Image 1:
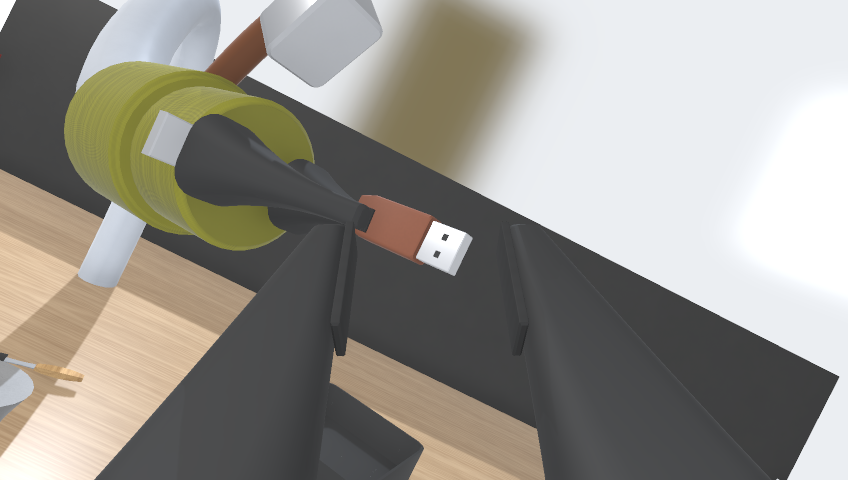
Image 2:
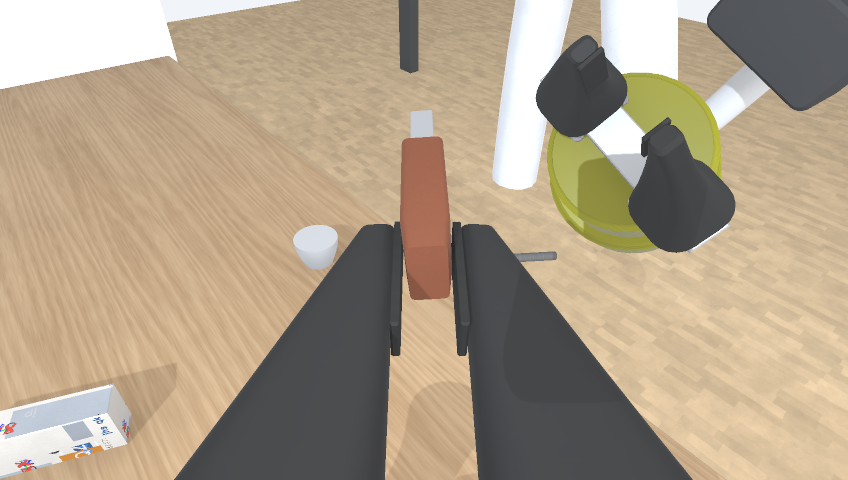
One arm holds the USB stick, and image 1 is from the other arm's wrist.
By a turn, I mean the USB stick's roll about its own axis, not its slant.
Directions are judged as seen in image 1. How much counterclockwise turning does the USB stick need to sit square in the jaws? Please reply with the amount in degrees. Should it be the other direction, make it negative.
+4
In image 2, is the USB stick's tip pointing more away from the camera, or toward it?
Away
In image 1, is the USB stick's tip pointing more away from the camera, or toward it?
Toward
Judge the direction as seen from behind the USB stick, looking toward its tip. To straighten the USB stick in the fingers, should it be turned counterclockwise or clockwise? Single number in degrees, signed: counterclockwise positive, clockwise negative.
-4
